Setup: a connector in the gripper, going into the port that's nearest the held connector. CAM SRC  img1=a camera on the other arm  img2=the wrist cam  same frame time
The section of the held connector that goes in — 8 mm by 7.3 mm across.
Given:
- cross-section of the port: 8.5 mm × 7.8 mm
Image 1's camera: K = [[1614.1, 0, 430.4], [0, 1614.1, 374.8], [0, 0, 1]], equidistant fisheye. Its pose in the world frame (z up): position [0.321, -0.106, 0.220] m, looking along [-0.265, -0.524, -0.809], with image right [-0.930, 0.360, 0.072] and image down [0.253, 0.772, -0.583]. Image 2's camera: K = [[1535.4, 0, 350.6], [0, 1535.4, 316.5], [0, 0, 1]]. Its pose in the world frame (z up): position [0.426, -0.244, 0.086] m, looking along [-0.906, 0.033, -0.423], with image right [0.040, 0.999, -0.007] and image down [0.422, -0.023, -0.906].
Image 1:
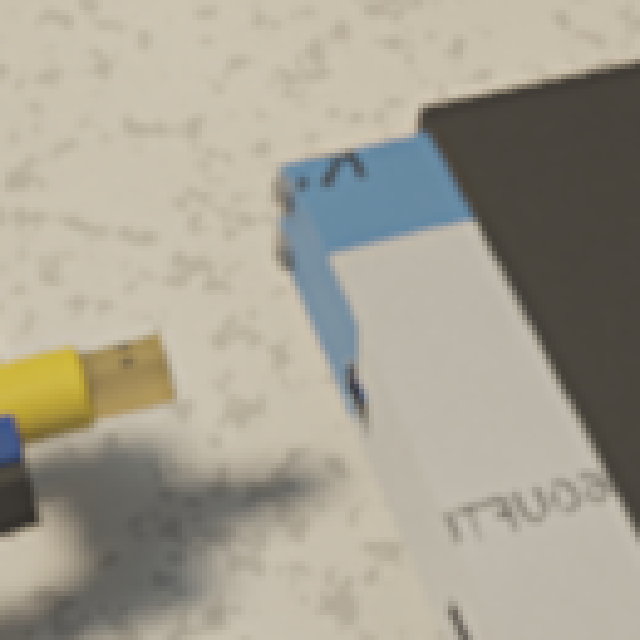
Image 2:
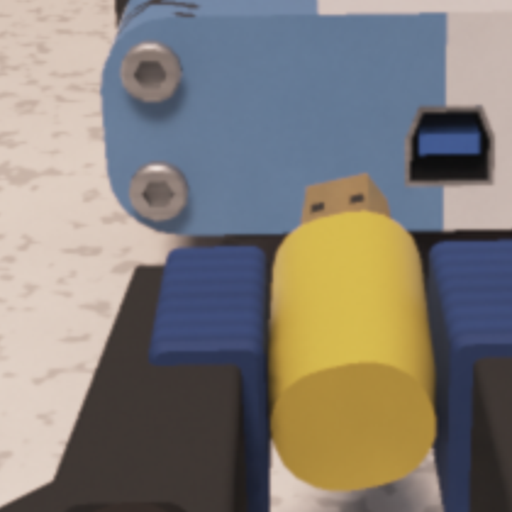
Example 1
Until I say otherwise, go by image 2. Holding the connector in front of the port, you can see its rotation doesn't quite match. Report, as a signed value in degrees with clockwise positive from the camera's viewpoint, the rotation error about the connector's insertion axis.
-13 degrees
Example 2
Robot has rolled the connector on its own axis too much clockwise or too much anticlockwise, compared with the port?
anticlockwise
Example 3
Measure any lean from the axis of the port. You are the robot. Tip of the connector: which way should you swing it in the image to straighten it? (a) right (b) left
b
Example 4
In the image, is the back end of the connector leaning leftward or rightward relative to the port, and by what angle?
Leftward, 2°
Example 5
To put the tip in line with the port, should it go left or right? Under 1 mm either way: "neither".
Right
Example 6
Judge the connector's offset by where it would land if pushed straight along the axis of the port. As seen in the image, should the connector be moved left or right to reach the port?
Right
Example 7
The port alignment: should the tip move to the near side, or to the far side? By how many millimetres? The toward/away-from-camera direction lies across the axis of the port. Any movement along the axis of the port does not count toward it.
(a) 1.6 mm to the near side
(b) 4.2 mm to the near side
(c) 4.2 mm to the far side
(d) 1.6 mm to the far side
c
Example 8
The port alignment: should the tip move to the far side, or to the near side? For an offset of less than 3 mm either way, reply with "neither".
Far side
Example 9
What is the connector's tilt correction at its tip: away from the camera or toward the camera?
The tip needs 2° away from the camera.
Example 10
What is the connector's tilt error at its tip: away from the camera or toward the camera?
The tip is off by 2° toward the camera.
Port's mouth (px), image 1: [357, 392]
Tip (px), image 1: [168, 363]
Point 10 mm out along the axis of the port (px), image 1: [290, 411]
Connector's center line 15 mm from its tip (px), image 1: [65, 390]
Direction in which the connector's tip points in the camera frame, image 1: [0.94, -0.26, 0.22]
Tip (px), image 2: [345, 214]
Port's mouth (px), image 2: [449, 146]
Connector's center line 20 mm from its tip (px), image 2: [349, 313]
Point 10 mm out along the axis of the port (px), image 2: [459, 178]
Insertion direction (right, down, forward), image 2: [-0.04, -0.42, 0.91]
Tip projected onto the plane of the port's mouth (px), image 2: [337, 131]
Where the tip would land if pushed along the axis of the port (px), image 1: [330, 320]
